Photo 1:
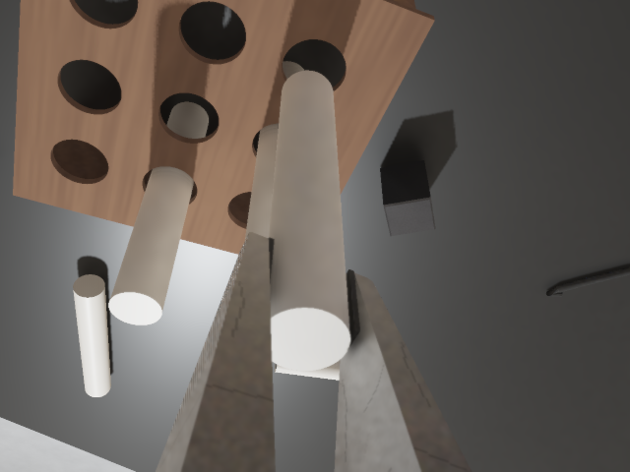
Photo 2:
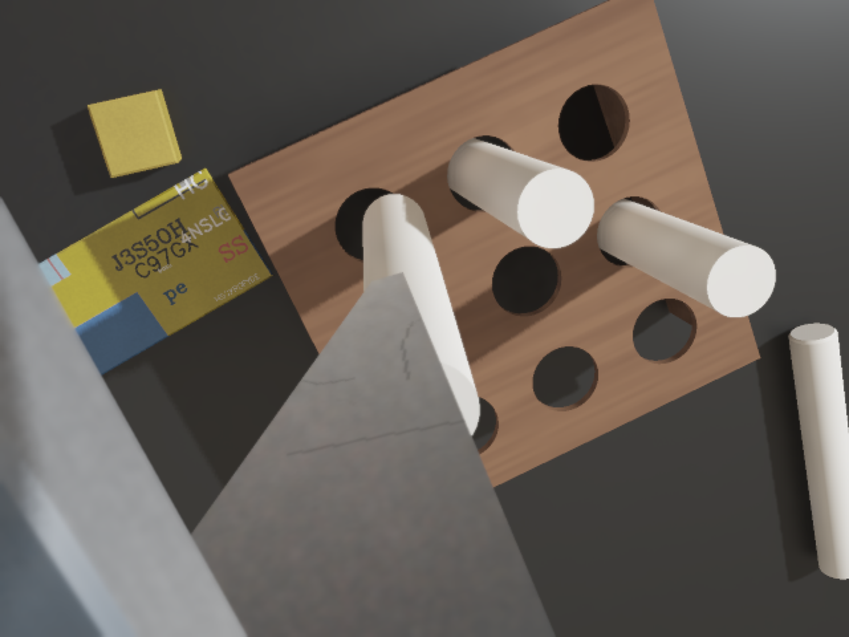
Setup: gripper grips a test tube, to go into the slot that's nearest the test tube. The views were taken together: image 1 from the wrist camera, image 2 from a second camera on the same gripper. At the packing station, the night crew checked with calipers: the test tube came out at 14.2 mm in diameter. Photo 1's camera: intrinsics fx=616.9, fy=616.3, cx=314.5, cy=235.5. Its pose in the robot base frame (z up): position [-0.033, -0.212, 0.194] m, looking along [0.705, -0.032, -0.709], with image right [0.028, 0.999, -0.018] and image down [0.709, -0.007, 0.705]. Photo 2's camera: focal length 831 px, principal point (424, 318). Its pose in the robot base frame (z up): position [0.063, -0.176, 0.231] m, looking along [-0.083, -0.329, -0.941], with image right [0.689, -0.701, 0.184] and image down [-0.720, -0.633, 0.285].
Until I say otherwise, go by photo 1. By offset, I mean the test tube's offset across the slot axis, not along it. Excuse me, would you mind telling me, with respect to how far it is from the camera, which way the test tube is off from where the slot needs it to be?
Too far from the camera
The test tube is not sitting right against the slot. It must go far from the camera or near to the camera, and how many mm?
Near to the camera, by 4.0 mm.
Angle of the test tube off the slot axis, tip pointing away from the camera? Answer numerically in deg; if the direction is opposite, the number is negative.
8
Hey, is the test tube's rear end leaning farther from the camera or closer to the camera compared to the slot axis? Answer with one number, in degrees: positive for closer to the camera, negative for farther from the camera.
8
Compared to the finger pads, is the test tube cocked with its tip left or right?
Left
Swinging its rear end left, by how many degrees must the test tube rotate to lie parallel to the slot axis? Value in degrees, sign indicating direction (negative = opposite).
1
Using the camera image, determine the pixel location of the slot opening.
(314, 69)
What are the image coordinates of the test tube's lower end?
(307, 93)
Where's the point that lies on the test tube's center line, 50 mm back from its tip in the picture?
(306, 194)
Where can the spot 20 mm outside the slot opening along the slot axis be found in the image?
(312, 109)
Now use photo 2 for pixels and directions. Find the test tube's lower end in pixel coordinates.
(394, 224)
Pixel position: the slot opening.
(373, 226)
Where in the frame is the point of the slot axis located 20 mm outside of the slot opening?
(385, 243)
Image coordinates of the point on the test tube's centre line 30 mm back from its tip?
(400, 263)
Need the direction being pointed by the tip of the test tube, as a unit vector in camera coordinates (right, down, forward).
[-0.07, -0.36, 0.93]
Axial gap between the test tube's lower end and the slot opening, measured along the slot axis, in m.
0.0062 m
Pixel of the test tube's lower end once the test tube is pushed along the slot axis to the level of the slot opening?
(390, 219)
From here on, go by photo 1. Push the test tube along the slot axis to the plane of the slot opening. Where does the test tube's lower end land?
(308, 81)
